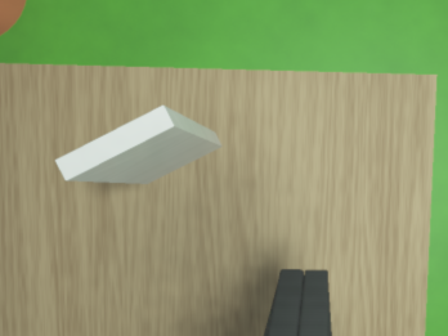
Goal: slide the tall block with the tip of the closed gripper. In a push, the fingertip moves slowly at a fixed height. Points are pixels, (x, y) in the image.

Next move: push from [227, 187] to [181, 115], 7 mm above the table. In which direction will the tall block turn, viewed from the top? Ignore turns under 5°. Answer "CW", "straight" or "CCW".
CCW
